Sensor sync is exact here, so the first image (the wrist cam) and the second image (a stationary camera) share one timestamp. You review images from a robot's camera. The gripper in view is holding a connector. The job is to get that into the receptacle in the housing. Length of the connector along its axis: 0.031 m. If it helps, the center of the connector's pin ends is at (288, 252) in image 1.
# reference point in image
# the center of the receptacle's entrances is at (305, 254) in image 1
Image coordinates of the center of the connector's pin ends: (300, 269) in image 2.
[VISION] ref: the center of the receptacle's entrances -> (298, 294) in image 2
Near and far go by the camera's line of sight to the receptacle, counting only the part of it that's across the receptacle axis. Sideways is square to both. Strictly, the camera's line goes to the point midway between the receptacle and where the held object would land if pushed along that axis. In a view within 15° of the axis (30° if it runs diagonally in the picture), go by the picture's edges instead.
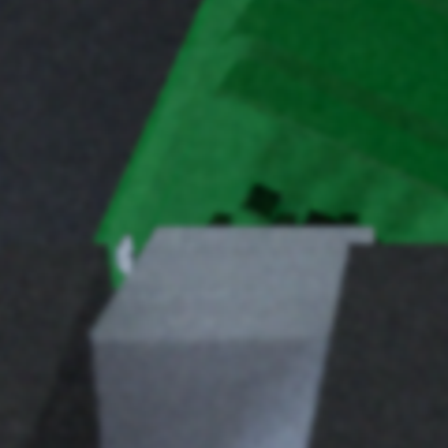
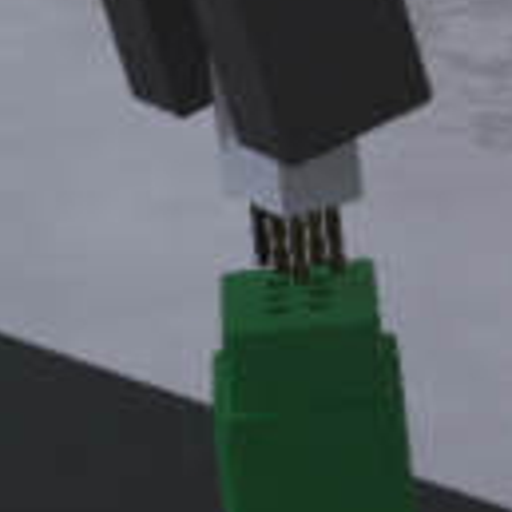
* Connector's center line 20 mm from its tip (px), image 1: (247, 348)
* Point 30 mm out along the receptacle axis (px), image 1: (244, 405)
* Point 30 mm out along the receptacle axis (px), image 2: (274, 63)
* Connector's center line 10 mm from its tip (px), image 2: (293, 192)
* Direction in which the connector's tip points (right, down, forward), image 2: [0.08, 0.95, 0.29]
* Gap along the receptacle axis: 3 mm
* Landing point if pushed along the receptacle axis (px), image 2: (303, 290)
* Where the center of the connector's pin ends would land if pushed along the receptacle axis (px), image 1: (293, 240)
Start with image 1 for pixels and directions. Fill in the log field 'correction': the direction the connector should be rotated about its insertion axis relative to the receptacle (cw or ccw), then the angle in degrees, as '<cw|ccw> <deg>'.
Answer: cw 27
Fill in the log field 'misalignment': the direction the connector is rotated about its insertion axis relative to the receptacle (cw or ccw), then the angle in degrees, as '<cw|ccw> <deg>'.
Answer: ccw 27
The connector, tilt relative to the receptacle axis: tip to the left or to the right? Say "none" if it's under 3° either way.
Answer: none
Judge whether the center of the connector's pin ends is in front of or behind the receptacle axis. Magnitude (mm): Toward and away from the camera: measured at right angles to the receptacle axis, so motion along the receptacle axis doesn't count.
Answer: In front, 1 mm
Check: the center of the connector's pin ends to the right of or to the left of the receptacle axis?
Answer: Left
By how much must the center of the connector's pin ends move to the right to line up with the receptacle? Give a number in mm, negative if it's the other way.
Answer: 1
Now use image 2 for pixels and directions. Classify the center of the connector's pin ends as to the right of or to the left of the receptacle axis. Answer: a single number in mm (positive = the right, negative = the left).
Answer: 1
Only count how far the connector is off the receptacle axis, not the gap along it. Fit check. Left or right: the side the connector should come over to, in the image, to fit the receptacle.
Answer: Left
